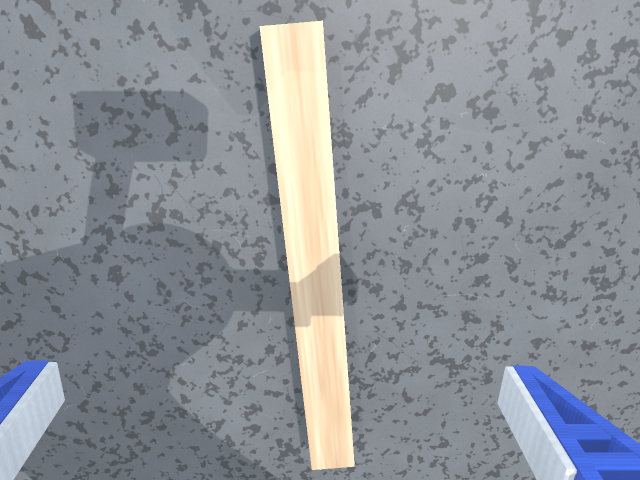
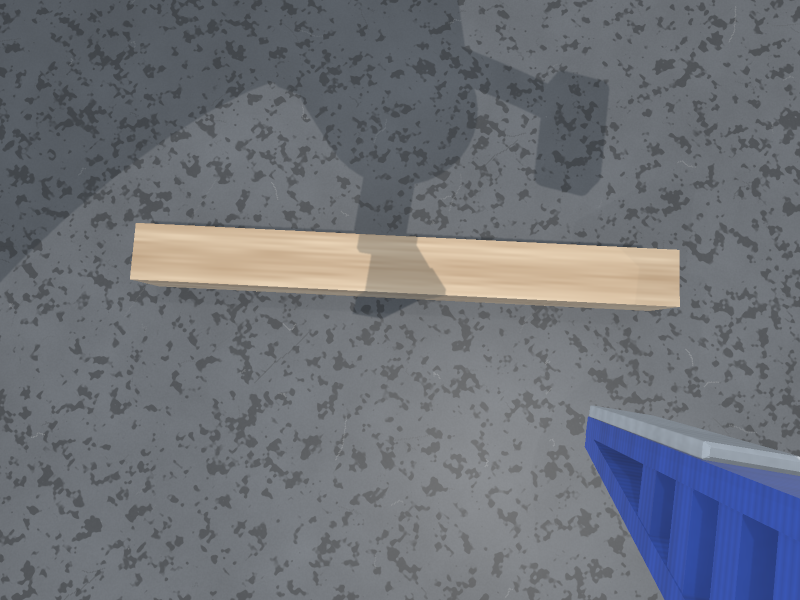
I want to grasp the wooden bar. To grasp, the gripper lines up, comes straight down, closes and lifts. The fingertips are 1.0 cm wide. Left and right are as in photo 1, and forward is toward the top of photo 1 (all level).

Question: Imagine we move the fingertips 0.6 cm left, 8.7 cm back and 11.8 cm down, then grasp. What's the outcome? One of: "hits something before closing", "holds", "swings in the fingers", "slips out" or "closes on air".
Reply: holds

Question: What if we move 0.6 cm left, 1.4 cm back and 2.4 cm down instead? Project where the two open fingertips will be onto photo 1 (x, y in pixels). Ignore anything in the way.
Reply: (91, 365) and (437, 368)

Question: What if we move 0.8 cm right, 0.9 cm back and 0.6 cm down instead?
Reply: (119, 397) and (521, 400)

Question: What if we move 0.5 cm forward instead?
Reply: (56, 359) and (504, 364)

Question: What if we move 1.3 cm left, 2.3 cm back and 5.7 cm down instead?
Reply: (112, 325) and (389, 329)

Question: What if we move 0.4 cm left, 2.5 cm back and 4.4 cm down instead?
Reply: (129, 355) and (424, 358)

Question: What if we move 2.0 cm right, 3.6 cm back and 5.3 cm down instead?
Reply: (216, 363) and (486, 366)
